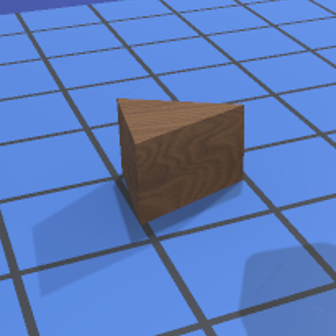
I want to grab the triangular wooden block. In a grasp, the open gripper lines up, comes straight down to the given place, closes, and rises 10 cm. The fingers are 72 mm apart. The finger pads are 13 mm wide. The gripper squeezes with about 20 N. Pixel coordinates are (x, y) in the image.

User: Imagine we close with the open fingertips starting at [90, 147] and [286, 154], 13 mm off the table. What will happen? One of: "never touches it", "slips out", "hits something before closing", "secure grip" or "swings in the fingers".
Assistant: secure grip
